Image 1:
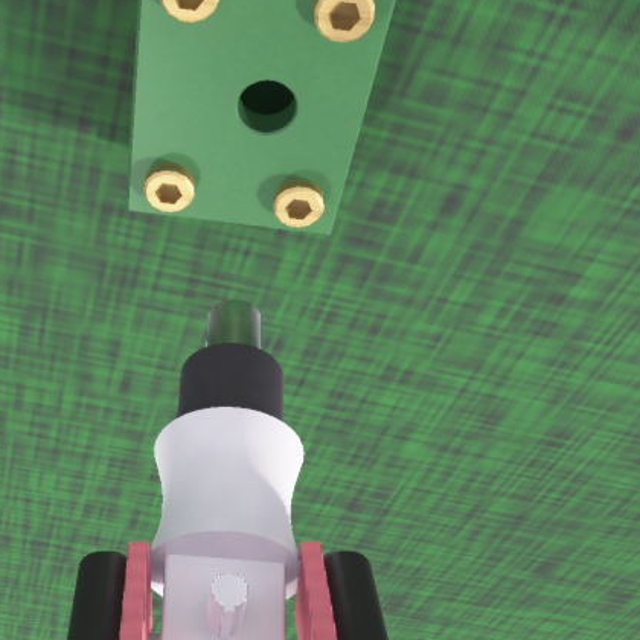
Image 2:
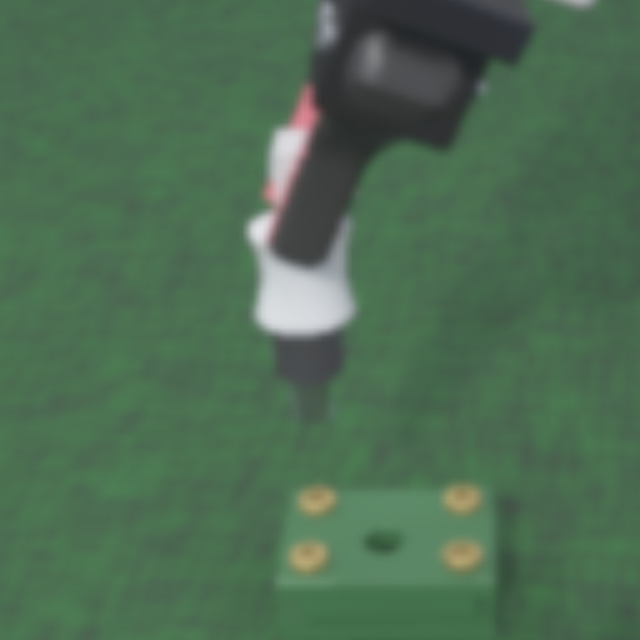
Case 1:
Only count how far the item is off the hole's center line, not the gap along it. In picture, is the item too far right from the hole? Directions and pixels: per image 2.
No

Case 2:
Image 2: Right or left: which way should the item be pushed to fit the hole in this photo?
It should be pushed to the right.

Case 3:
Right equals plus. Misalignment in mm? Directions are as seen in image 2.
-10.7 mm

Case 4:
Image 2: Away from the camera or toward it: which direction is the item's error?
Away from the camera.

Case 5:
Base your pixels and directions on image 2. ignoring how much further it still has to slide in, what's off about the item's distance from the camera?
it's too far

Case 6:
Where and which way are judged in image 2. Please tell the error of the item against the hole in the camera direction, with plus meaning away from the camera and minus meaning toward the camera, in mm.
+2.8 mm
